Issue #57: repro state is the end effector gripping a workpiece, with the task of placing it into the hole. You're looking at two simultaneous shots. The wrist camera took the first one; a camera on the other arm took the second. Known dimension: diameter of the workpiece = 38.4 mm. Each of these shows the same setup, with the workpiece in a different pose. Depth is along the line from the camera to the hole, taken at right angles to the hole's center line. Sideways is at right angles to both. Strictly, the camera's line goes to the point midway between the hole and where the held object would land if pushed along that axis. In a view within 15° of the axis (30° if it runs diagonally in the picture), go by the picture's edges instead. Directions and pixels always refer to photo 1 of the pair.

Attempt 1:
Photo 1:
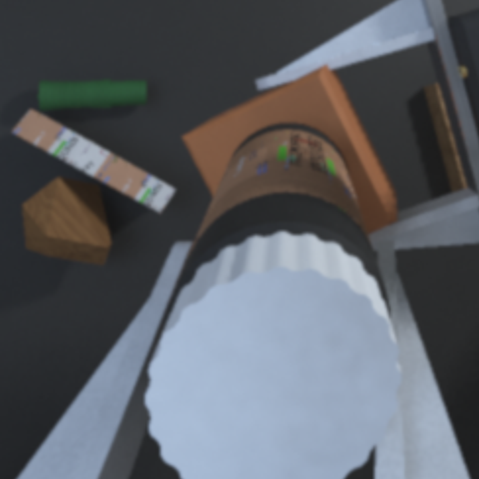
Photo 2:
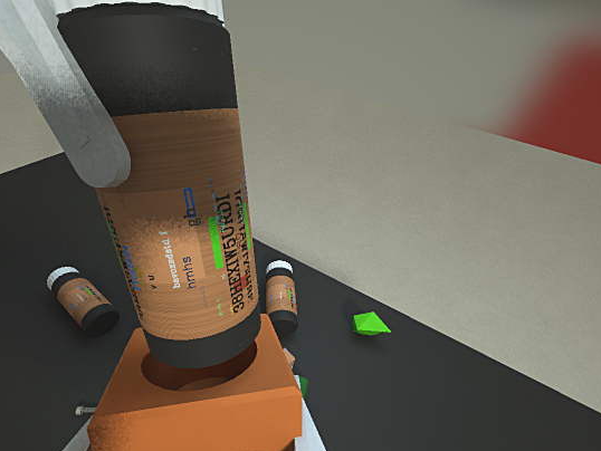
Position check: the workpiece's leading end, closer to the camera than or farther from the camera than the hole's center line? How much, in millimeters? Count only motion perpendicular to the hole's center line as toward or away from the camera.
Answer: closer, 3.5 mm
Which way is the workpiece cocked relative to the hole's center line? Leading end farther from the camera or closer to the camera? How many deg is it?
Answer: farther, 5 degrees
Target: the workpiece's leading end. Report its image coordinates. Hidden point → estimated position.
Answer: [286, 179]
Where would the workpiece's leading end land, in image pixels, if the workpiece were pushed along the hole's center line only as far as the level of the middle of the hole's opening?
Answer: [291, 170]
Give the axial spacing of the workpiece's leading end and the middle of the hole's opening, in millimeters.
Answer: 9.3 mm

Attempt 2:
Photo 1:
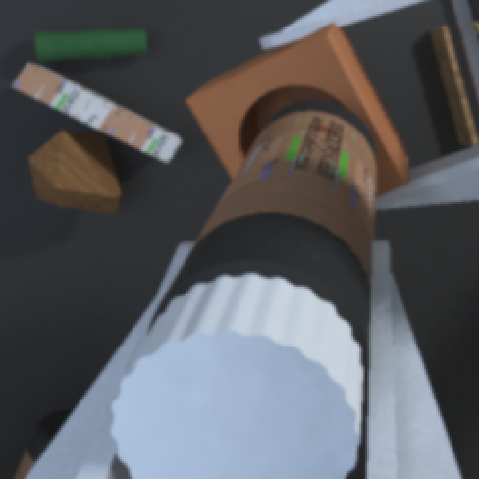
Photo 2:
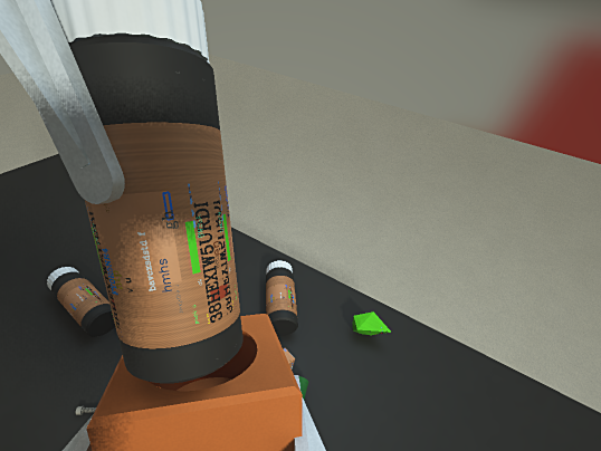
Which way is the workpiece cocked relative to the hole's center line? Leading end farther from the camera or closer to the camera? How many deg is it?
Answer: closer, 2 degrees
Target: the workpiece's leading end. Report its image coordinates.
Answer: [317, 153]
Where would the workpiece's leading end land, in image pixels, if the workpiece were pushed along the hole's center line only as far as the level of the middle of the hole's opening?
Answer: [319, 147]
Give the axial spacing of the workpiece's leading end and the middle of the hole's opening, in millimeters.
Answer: 4.8 mm

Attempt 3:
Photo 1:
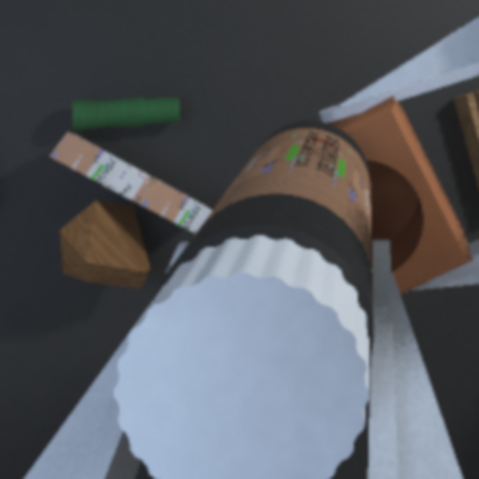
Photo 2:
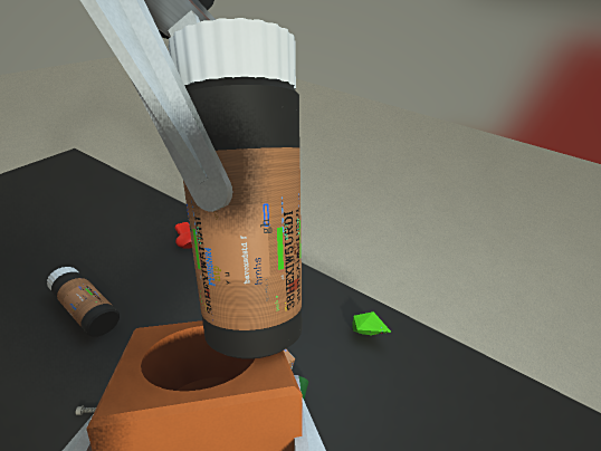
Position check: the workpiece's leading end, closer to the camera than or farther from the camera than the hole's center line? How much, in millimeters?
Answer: closer, 10.2 mm
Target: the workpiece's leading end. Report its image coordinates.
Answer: [310, 177]
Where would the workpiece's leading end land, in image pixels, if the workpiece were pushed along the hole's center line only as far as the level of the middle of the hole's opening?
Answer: [311, 176]
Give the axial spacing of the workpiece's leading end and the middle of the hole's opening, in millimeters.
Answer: 0.8 mm

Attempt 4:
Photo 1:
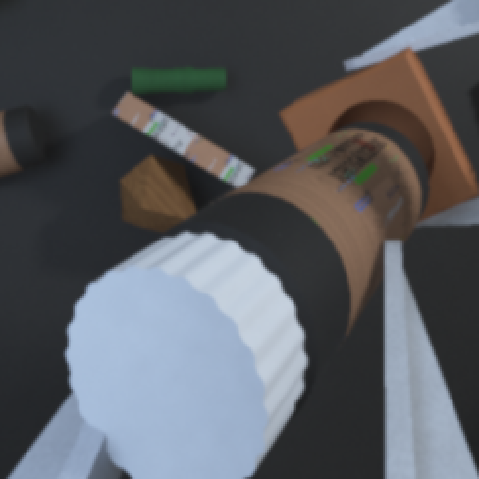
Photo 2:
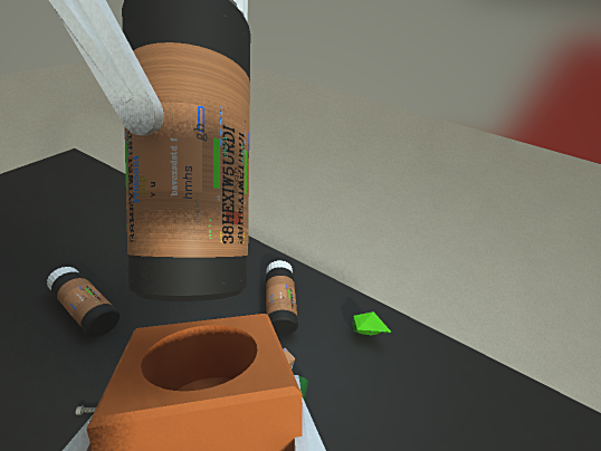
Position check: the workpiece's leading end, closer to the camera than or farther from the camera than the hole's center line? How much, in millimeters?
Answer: farther, 0.7 mm
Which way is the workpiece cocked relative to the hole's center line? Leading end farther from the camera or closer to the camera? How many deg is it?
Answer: closer, 5 degrees
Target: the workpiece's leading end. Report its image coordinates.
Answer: [372, 178]
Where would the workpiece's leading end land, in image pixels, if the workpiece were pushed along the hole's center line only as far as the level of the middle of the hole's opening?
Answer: [379, 157]
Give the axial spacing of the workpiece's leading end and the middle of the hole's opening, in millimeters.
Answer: 24.0 mm

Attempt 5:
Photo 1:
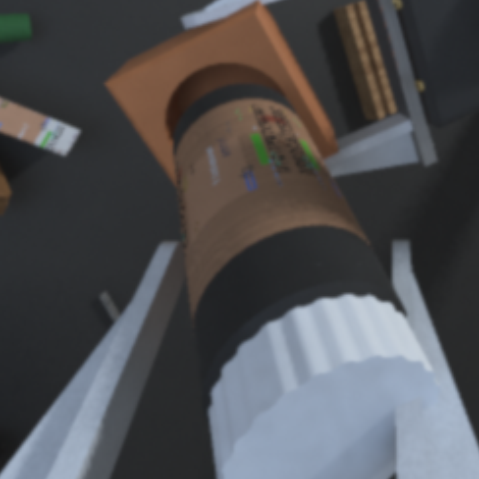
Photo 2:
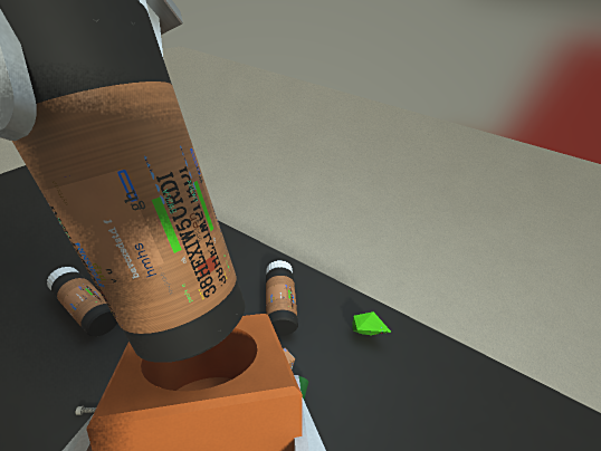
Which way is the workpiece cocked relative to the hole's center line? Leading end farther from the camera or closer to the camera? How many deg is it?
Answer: closer, 6 degrees
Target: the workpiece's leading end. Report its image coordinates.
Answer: [237, 136]
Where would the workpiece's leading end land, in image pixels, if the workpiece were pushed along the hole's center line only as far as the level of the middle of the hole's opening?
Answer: [240, 121]
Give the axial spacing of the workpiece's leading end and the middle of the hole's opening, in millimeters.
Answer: 13.2 mm
